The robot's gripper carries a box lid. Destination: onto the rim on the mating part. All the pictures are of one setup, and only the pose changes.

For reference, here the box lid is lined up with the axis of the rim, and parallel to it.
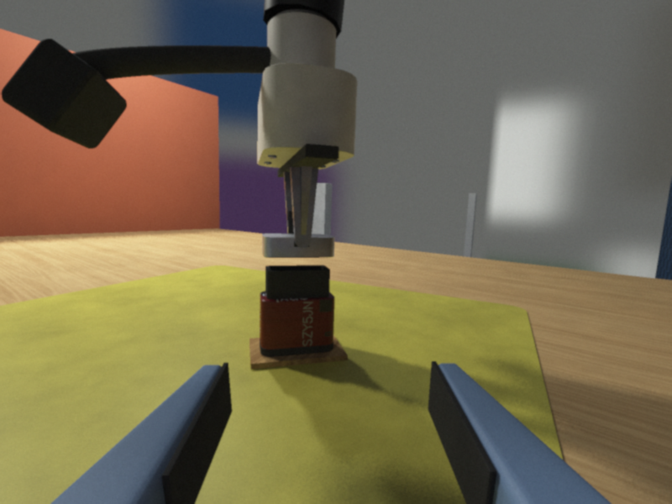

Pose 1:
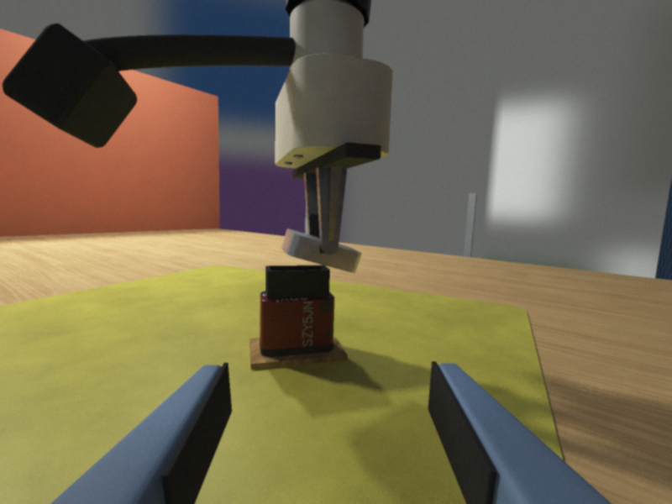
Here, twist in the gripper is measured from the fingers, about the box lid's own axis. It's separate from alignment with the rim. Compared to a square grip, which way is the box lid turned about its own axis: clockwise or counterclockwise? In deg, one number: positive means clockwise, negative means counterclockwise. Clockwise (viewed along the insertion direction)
-2
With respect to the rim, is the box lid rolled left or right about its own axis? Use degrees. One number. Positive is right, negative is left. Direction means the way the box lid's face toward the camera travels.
3
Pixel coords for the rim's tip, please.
(297, 267)
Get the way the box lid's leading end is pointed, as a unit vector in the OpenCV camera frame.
[-0.31, 0.95, 0.09]

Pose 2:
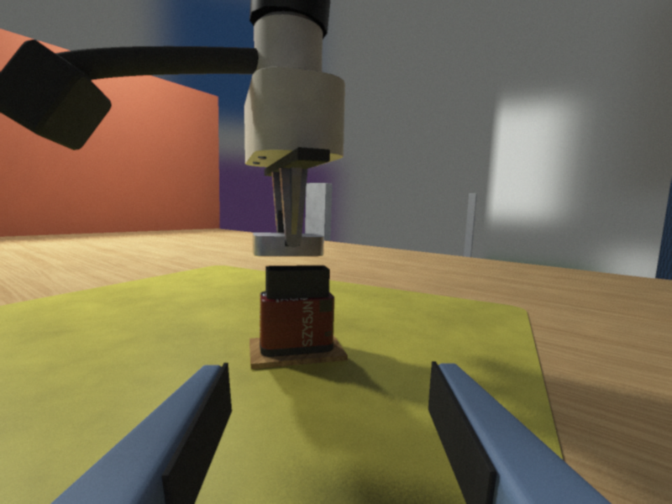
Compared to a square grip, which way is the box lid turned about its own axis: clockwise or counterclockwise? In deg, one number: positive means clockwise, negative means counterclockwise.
2
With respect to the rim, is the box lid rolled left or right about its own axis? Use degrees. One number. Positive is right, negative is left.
2
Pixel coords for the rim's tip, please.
(297, 267)
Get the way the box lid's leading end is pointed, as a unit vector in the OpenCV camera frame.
[-0.04, 0.99, 0.13]

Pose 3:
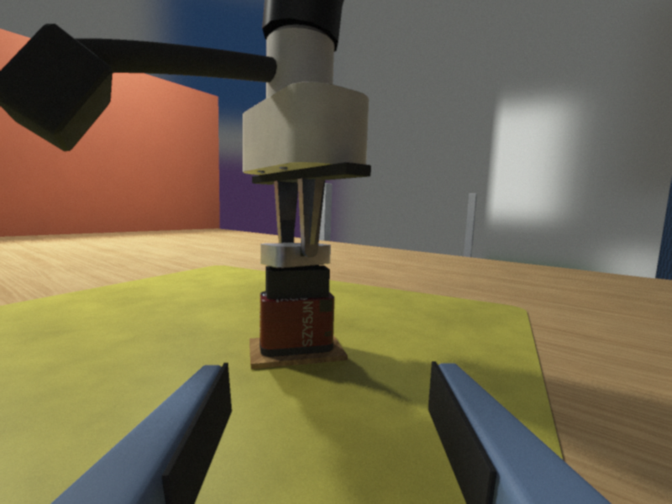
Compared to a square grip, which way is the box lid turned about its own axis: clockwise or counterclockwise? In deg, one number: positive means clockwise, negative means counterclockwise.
-11
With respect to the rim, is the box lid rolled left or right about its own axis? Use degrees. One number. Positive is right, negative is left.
30
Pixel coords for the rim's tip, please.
(297, 267)
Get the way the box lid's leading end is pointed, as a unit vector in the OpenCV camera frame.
[-0.04, 0.99, 0.09]

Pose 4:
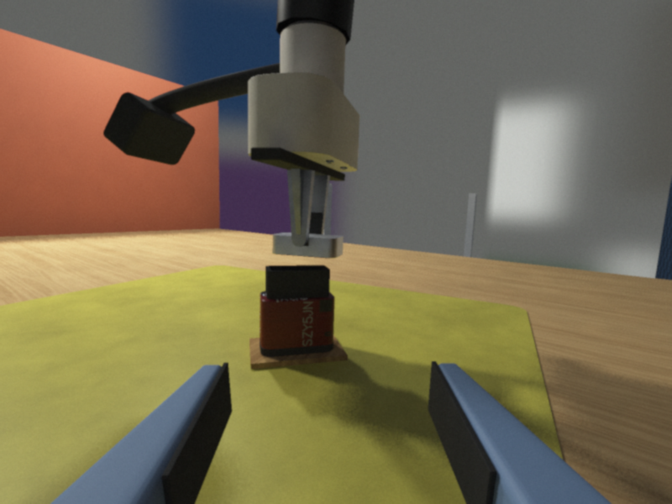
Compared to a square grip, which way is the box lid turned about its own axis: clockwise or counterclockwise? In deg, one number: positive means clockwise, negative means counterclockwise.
0
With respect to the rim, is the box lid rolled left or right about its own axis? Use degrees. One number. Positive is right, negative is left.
-31
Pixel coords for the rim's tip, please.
(297, 267)
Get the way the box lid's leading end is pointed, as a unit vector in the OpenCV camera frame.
[-0.03, 0.99, 0.14]

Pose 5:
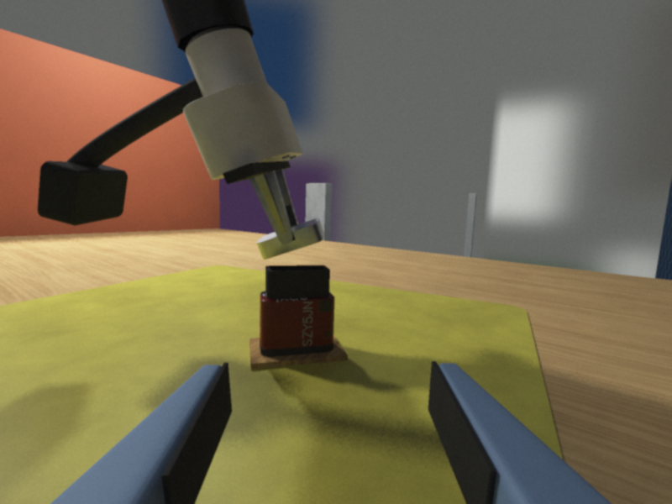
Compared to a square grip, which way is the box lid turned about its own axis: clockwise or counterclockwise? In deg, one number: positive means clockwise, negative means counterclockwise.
0
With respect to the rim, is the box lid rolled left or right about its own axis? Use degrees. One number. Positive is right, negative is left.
-17
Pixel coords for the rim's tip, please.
(297, 267)
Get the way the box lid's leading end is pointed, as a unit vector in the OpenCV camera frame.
[0.32, 0.91, 0.25]

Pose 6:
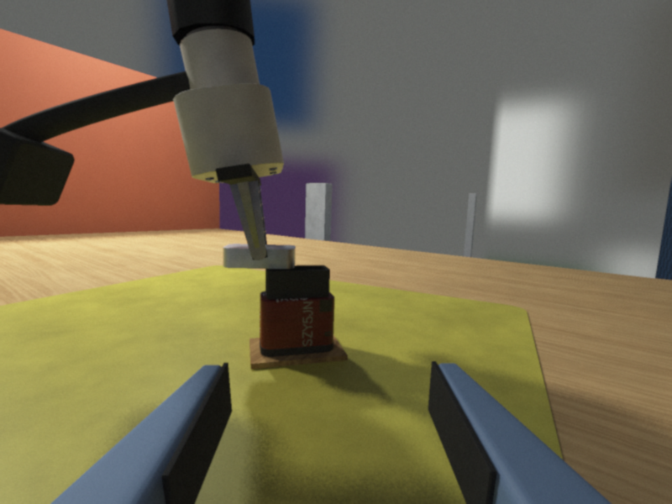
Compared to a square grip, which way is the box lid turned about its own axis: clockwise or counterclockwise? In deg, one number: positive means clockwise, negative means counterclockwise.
6
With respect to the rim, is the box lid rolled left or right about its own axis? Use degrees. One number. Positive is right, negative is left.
-11
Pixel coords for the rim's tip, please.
(297, 267)
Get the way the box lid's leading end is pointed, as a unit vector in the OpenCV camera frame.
[-0.03, 0.99, 0.14]

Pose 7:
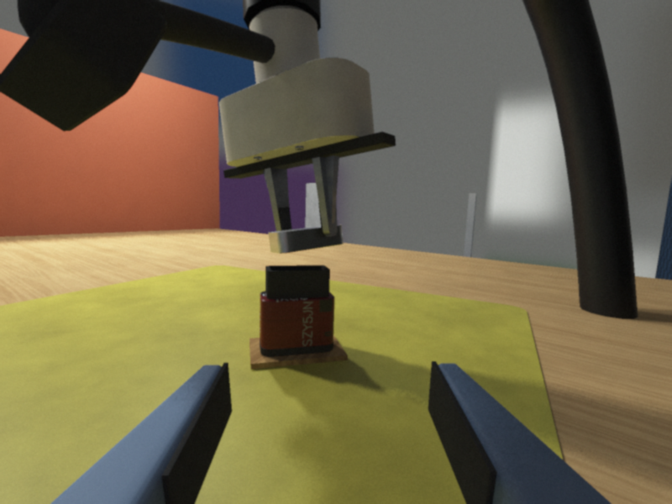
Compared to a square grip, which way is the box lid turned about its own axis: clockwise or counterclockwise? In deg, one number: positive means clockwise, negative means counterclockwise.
27
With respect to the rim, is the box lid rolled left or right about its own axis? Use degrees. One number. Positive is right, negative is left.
14
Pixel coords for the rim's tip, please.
(297, 267)
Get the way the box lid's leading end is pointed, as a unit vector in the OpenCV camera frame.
[0.10, 0.99, 0.11]
